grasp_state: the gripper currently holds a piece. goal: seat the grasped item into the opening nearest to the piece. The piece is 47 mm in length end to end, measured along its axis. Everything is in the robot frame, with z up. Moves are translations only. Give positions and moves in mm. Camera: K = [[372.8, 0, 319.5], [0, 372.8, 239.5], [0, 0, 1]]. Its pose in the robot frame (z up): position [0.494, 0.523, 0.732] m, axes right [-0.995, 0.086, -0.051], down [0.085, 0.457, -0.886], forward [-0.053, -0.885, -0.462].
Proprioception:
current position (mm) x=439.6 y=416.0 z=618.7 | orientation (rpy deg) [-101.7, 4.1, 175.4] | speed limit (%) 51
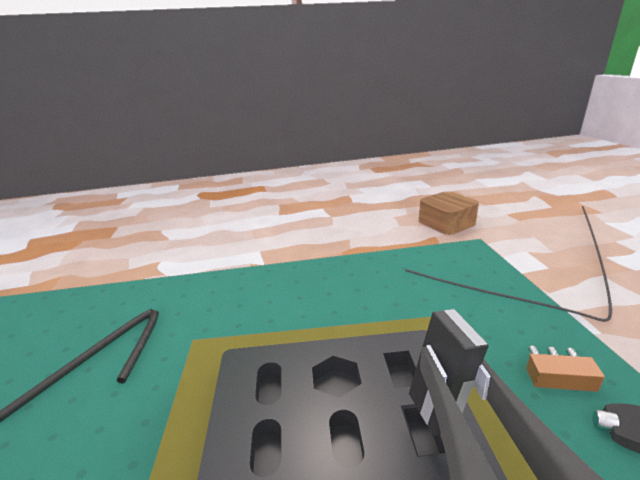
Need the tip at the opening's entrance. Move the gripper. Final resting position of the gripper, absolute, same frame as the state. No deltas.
x=441.0 y=414.6 z=606.9
